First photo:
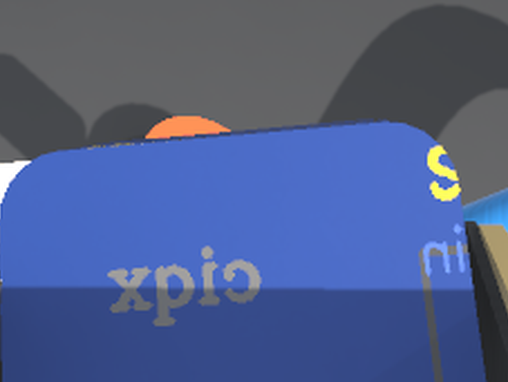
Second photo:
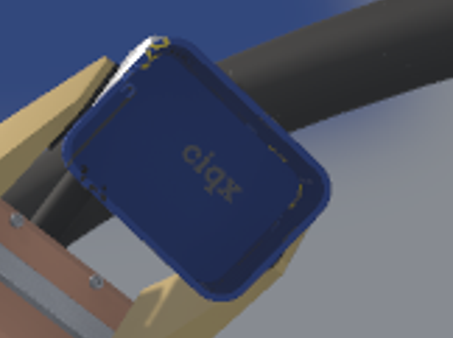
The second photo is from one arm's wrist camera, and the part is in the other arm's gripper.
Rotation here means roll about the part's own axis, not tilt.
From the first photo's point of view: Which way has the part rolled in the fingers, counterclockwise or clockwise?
Counterclockwise
